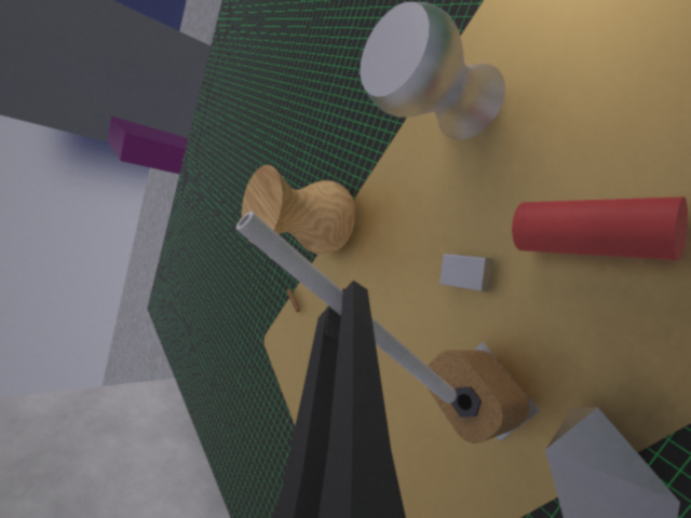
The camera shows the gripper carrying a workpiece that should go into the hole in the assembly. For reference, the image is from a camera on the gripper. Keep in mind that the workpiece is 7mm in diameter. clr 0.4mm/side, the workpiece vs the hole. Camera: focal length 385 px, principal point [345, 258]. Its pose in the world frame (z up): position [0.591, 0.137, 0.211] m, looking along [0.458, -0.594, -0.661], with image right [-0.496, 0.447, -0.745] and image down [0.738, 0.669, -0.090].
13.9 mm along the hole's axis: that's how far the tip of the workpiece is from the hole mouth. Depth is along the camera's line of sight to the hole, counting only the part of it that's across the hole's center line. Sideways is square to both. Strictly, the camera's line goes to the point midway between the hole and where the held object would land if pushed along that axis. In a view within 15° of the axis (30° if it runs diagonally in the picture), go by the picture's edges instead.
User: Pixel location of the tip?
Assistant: [449, 395]
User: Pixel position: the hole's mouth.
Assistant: [464, 402]
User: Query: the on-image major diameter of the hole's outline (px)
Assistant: 17
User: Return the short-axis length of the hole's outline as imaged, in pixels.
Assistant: 14
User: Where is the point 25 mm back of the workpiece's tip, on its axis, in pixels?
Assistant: [421, 371]
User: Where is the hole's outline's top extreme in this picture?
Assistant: [462, 393]
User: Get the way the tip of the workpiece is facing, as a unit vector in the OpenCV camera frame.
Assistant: [0.62, 0.59, 0.52]
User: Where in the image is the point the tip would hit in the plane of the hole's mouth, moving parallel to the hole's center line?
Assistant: [463, 393]
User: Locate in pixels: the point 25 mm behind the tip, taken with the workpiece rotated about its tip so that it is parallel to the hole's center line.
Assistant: [419, 400]
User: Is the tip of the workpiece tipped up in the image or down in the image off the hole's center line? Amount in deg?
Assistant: 26° down
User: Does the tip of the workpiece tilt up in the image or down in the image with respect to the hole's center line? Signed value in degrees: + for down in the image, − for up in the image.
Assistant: 26
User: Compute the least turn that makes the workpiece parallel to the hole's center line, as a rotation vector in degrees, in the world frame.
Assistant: [-22, 16, -2]
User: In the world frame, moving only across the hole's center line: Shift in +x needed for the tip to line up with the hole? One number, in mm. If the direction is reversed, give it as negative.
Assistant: 2.3
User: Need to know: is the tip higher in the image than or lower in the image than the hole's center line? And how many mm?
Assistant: 4.0 mm higher
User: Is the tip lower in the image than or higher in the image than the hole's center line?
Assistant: higher
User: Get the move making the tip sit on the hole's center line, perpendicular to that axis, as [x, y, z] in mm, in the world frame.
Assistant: [2.3, 3.3, 0.3]
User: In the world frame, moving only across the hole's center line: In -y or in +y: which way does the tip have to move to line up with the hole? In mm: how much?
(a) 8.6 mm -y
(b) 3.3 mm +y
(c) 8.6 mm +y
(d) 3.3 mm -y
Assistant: b
